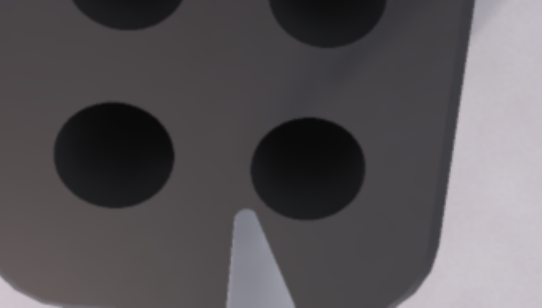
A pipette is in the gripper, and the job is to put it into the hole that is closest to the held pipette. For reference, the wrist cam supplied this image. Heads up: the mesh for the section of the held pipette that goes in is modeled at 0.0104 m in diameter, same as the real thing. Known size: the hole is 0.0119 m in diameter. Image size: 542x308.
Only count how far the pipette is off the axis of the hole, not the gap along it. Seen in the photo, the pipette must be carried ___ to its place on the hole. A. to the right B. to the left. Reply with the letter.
A
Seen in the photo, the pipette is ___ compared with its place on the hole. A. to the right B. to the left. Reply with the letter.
B
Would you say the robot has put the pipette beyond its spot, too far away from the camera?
Yes
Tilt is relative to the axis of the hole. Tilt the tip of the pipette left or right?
Right
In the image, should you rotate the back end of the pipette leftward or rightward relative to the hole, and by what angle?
Leftward, 9.0°
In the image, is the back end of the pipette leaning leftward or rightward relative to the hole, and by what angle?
Rightward, 9.0°
